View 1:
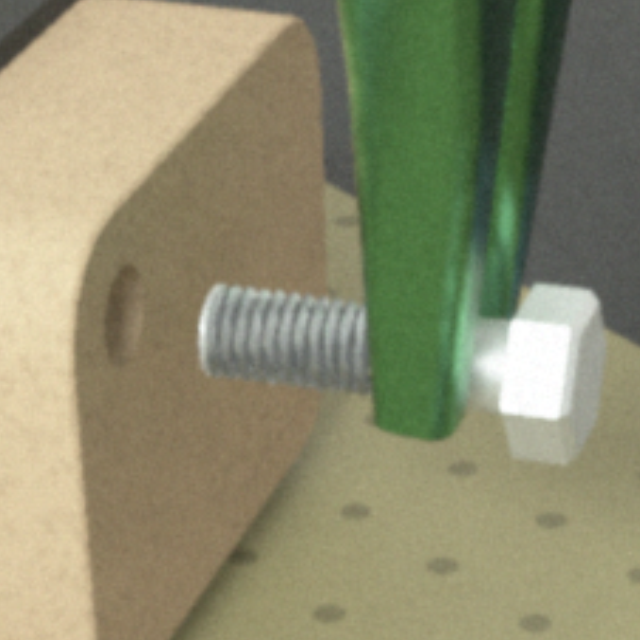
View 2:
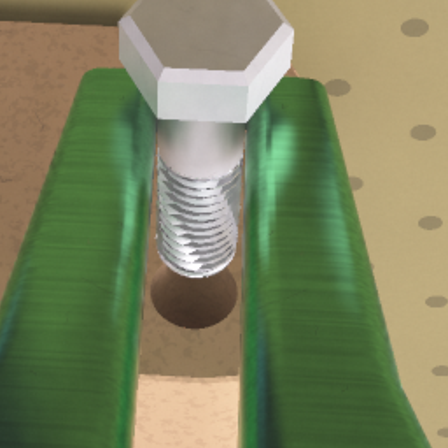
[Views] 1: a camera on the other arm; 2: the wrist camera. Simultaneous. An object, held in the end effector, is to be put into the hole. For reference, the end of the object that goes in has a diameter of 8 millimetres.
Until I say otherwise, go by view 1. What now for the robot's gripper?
It's lined up and straight, so slide it straight in.
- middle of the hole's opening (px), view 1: [124, 316]
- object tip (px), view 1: [213, 329]
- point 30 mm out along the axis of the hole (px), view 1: [464, 361]
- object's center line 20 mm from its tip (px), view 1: [441, 359]
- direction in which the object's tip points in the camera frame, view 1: [-0.97, -0.15, 0.19]
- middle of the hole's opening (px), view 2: [193, 291]
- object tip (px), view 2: [196, 245]
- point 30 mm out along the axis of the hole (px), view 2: [203, 102]
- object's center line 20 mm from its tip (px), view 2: [202, 115]
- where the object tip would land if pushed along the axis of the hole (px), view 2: [193, 290]
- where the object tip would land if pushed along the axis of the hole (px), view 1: [124, 318]
